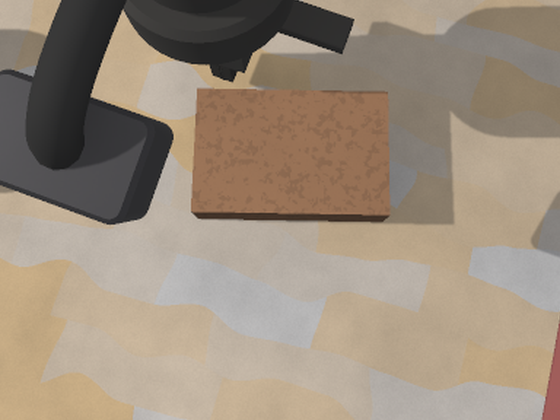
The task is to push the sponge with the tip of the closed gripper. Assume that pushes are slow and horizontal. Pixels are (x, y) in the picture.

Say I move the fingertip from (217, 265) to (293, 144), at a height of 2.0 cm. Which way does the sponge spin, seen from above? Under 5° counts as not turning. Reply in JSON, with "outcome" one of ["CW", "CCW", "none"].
{"outcome": "CW"}
